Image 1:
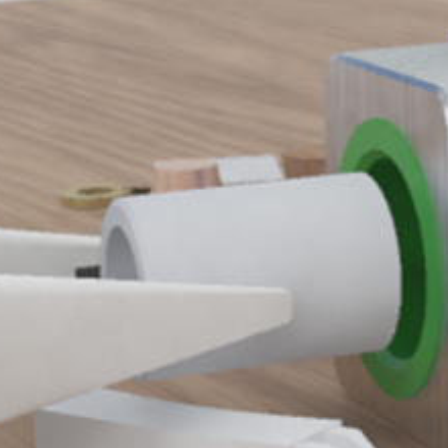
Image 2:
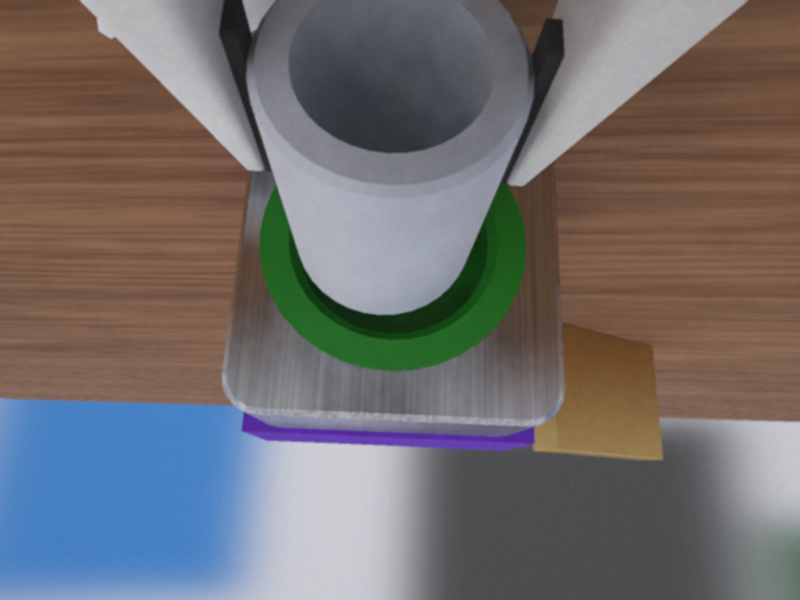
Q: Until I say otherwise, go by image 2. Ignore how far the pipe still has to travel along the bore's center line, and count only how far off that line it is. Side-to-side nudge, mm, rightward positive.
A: 2.5 mm
